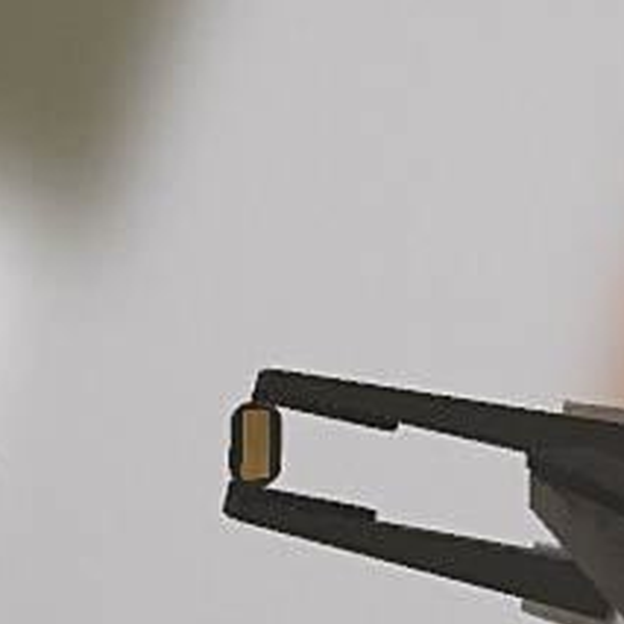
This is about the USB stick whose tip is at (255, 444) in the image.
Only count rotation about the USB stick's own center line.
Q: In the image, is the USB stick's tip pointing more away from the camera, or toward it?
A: toward

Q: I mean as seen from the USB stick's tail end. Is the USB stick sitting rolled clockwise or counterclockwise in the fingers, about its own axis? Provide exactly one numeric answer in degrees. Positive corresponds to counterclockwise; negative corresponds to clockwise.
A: -14
